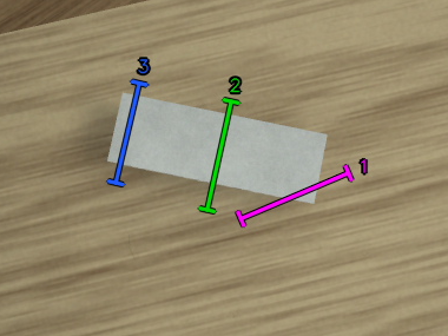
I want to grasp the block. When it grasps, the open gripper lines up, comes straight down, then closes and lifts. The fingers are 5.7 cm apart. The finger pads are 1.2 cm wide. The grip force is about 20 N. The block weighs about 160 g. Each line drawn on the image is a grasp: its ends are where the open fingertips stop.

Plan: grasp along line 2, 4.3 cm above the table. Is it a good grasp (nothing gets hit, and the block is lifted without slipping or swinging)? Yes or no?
Yes
